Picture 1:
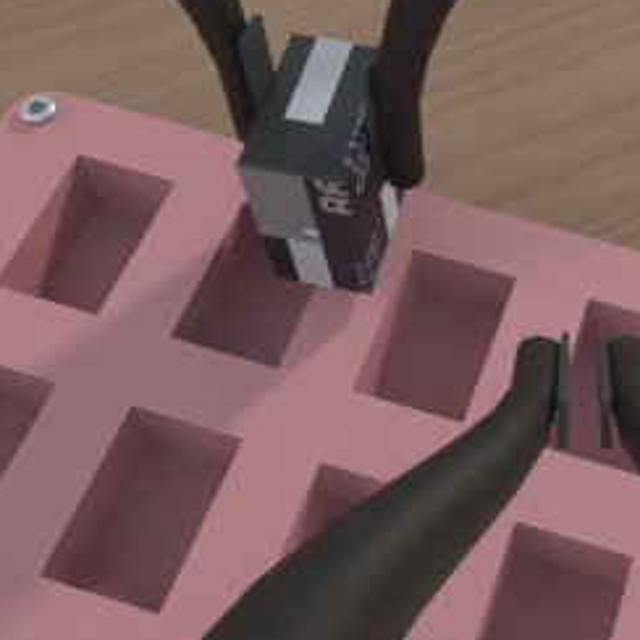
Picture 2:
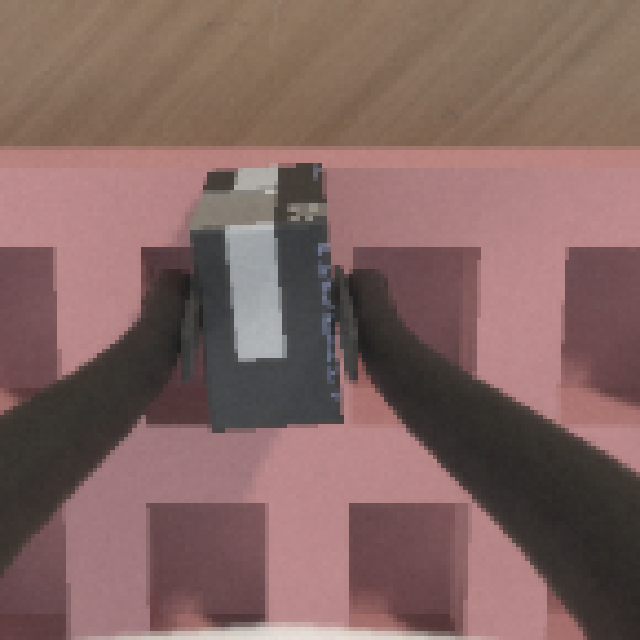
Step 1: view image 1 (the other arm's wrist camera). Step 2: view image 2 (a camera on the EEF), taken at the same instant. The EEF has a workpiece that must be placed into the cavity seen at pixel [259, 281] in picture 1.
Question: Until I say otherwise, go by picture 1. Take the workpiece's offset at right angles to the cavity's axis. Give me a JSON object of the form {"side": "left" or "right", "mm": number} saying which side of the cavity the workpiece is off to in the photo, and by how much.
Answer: {"side": "right", "mm": 15.7}
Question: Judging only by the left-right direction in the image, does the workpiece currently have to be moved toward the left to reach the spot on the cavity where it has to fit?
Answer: Yes
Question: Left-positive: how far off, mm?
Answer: -15.7 mm
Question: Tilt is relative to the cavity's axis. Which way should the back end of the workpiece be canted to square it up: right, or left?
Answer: It should be canted right.
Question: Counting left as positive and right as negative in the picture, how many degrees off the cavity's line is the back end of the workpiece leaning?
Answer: 2°
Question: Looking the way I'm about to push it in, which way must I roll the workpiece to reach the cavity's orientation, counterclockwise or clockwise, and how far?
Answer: Clockwise, 5°.
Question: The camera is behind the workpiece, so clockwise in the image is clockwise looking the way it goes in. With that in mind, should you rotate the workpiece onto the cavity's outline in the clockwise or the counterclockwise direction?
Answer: Rotate it in the clockwise direction.
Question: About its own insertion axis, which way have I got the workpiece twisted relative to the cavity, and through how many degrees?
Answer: Counterclockwise, through 5 degrees.
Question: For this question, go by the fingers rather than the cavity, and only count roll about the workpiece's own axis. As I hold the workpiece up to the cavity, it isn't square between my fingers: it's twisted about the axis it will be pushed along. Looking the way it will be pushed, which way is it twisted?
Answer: Counterclockwise
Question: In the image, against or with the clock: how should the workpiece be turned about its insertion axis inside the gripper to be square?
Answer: with the clock
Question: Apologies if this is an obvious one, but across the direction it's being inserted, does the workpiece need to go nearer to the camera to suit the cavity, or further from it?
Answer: nearer
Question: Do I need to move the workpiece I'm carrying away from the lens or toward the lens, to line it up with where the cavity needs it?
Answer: I need to move it toward the lens.
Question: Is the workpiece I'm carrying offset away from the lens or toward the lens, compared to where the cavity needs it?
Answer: It's offset away from the lens.
